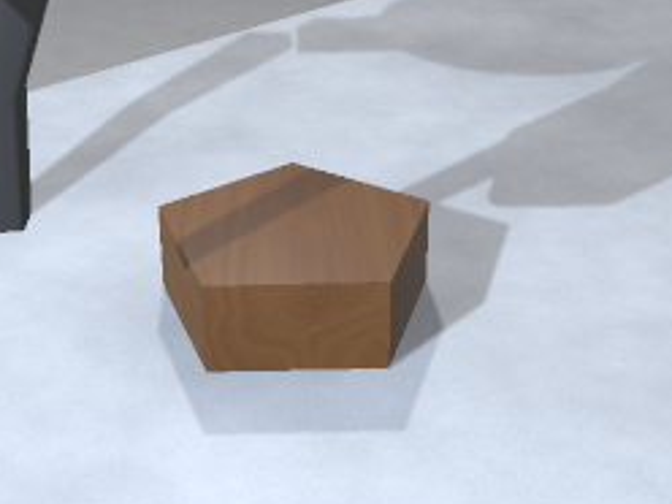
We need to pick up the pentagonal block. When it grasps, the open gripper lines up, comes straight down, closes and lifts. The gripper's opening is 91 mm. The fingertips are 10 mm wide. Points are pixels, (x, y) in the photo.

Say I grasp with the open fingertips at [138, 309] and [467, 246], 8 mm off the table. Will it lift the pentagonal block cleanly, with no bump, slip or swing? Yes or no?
Yes
